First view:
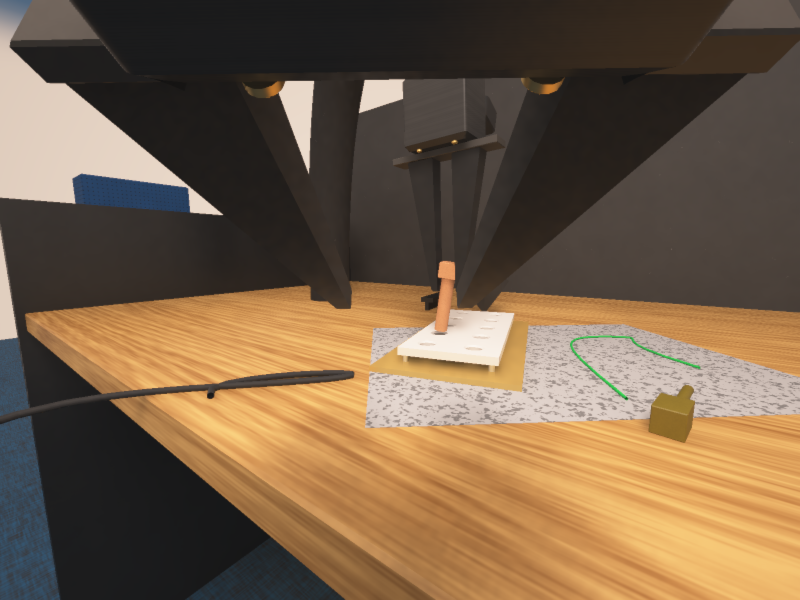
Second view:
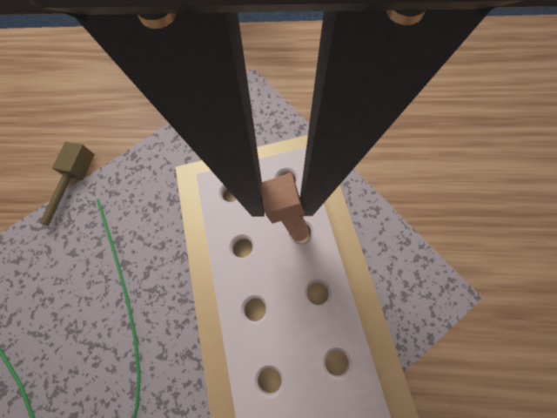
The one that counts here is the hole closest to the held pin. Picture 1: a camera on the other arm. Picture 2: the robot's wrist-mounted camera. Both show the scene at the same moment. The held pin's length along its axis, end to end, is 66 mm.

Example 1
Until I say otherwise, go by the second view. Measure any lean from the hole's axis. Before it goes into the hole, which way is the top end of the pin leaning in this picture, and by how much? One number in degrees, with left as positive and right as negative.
8°
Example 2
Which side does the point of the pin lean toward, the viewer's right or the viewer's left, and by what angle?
The viewer's right, 8°
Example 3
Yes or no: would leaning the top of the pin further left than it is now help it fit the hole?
no
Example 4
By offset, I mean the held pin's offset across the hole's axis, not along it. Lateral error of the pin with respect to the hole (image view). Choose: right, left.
Left
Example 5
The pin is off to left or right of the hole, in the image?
Left
